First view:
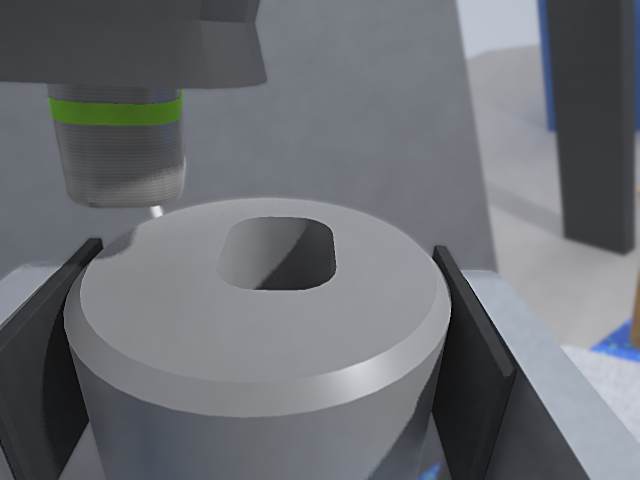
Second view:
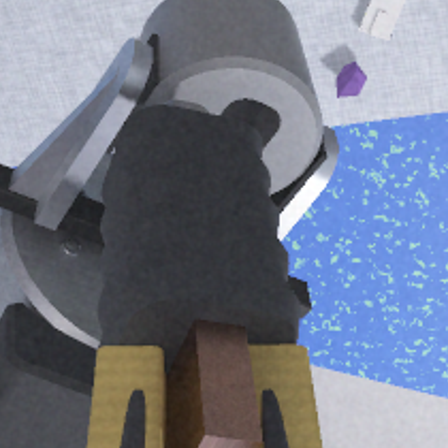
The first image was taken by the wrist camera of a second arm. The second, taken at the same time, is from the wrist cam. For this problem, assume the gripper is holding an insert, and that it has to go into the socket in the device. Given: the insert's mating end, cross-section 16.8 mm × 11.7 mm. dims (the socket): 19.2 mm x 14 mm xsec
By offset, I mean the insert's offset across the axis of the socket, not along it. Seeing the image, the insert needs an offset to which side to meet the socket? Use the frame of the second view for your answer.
The right
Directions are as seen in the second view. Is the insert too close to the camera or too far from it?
Too close
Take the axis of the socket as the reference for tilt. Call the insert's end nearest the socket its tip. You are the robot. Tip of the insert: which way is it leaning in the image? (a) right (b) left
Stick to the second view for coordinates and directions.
b
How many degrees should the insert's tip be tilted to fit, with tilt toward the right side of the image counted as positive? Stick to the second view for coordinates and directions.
2°
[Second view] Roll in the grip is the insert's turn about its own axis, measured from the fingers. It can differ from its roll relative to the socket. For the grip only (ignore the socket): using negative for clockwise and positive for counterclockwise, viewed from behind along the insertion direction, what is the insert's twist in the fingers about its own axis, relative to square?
-19°
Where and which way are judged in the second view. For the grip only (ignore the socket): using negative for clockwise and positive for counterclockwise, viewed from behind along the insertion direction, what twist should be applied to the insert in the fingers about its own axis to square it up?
19°
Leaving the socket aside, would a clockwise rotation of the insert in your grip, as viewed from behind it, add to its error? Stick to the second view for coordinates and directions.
Yes
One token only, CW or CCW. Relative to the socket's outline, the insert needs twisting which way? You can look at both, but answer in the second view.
CW
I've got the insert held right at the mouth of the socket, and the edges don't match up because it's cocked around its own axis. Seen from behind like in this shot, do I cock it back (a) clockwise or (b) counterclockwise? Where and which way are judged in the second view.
a
